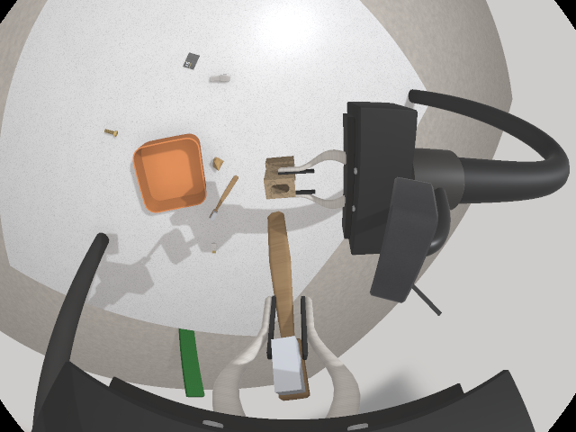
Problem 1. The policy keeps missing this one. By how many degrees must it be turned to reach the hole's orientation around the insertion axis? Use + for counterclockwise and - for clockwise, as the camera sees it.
-8°
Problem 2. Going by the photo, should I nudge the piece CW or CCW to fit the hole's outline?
Nudge it 8° CW.
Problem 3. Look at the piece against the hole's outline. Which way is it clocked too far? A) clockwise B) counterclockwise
B
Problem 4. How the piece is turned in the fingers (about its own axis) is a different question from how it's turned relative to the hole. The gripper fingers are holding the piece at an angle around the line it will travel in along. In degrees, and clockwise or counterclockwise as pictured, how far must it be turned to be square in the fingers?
13 degrees, clockwise
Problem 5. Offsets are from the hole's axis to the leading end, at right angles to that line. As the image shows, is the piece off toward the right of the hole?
No
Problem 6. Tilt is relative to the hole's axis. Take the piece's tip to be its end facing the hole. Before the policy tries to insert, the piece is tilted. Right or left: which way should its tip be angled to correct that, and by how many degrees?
Right, 5 degrees
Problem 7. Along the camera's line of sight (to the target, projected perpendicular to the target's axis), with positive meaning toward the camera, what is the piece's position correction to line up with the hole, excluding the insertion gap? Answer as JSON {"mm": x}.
{"mm": 6.7}
